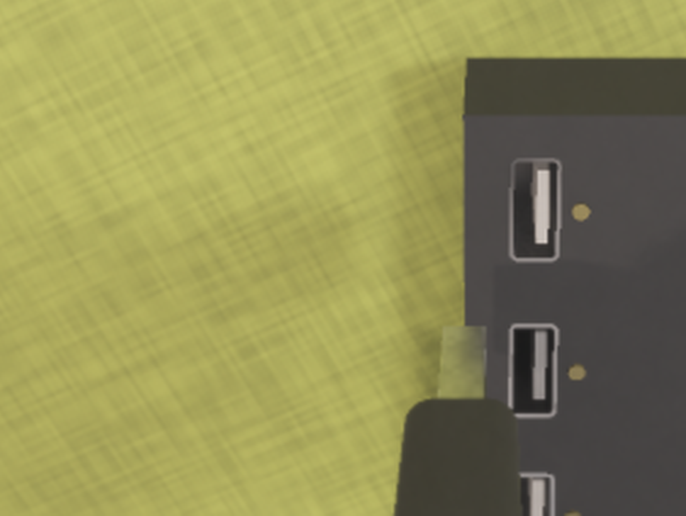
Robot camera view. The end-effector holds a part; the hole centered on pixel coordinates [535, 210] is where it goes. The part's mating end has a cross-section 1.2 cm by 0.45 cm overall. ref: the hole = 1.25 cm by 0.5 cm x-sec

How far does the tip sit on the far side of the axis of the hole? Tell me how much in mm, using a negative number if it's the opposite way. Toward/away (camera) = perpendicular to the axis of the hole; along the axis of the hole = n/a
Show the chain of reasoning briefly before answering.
Tip at (464, 372), hole at (535, 210)
Gap along the axis ≈ 12.3 mm
Pushed straight in, it lands at (467, 299)
Its miss has a component of 87.6 px away from the camera
Scale that way ≈ 7.48 px/mm
Offset = 87.6 / 7.48 = 11.7 mm
Answer: 11.7
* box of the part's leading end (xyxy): [443, 324, 485, 420]
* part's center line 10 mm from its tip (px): (462, 447)
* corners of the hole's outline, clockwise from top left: (514, 161), (557, 161), (555, 258), (513, 258)
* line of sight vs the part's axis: 40 degrees
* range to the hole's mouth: 11.1 cm
